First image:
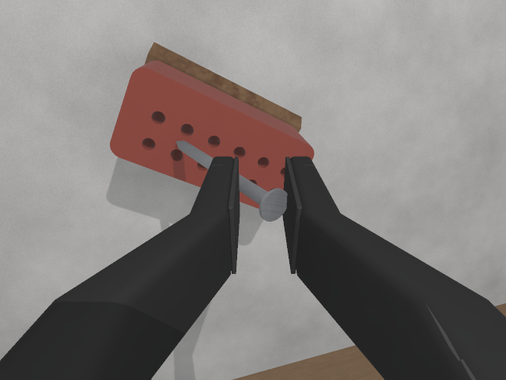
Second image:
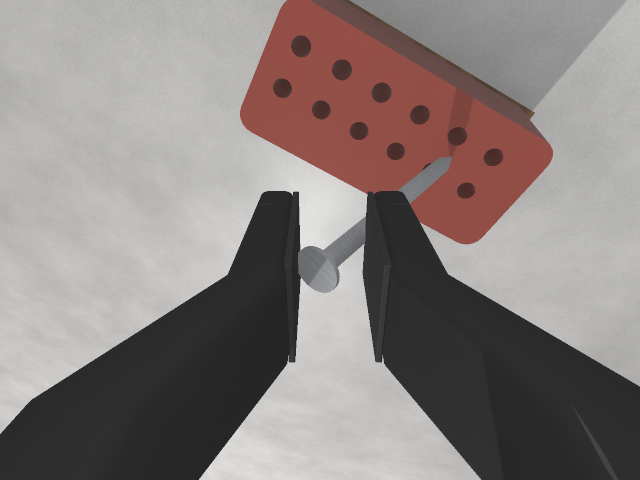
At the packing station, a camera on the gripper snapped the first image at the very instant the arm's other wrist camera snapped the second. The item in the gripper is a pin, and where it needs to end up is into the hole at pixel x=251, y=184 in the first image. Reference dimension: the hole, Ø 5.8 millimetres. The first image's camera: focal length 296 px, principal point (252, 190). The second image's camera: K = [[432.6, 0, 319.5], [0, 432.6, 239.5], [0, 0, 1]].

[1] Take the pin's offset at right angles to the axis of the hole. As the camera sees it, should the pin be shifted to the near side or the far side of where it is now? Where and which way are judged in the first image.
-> the far side
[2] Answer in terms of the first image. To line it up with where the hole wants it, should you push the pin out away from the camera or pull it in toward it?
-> Push out
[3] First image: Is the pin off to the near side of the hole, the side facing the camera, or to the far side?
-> near
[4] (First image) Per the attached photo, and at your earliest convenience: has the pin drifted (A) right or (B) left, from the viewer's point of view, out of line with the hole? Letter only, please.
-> B
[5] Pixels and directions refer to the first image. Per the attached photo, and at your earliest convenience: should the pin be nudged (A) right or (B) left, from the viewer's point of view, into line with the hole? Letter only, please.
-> A
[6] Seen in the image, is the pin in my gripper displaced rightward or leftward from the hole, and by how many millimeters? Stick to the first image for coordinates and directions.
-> Leftward, 34.1 mm
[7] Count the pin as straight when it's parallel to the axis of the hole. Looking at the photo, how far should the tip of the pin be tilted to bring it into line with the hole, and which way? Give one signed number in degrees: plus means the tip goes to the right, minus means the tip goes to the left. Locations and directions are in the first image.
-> 28°
